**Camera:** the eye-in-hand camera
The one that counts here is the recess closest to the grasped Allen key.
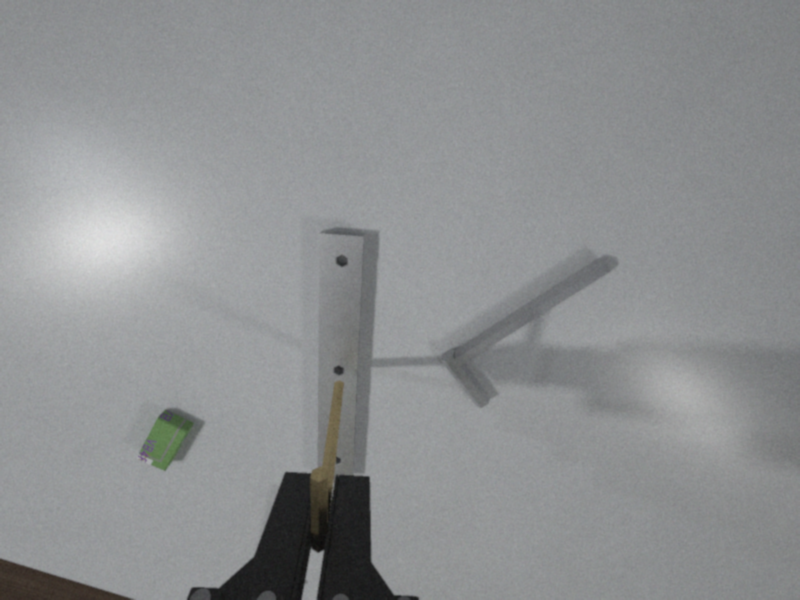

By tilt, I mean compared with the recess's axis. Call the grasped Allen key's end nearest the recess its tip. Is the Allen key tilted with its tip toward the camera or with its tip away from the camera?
It's tilted 4° with its tip toward the camera.

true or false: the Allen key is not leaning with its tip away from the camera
true

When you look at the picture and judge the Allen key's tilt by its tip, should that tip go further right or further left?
The tip should go further right.

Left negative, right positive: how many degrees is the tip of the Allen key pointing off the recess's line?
-4°

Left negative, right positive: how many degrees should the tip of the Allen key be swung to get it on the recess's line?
4°

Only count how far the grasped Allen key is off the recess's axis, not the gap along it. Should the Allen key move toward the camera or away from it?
toward

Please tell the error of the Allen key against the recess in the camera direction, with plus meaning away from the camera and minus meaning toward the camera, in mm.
+1.4 mm

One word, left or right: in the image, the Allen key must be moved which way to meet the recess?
left
